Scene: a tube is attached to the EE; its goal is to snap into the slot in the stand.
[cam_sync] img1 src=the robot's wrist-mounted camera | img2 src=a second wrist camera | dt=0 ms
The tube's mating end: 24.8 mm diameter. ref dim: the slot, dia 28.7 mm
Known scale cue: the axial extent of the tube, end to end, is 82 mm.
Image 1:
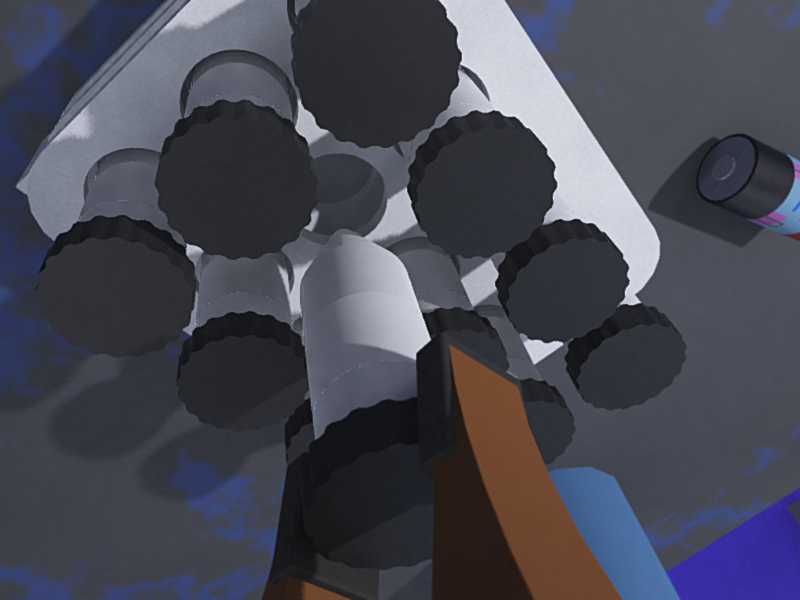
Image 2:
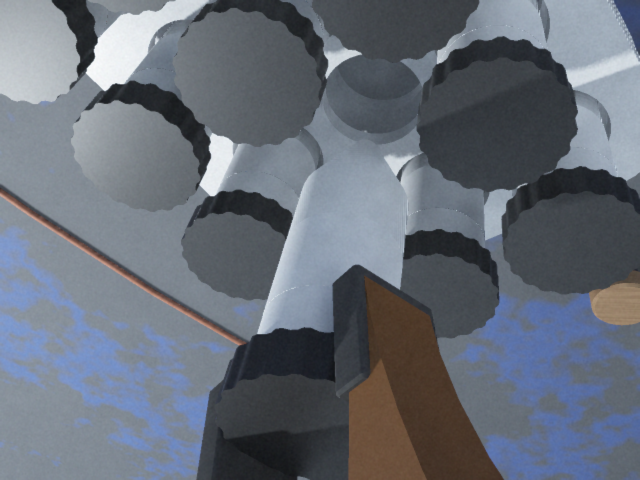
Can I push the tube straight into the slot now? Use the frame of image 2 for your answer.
Yes. It's lined up and straight, so slide it straight in.
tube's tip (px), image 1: [343, 239]
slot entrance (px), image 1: [336, 201]
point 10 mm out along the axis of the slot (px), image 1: [340, 219]
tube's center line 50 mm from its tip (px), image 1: [373, 373]
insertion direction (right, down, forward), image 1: [-0.18, -0.58, 0.79]
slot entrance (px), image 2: [372, 101]
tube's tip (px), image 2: [365, 149]
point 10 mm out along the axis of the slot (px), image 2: [368, 120]
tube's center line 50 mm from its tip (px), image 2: [336, 291]
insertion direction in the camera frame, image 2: [0.17, -0.65, 0.74]
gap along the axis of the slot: 22.3 mm
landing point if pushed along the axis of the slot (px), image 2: [374, 105]
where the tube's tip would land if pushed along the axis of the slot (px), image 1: [334, 198]
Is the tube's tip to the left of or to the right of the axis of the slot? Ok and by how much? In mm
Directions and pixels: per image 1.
left, 0.5 mm
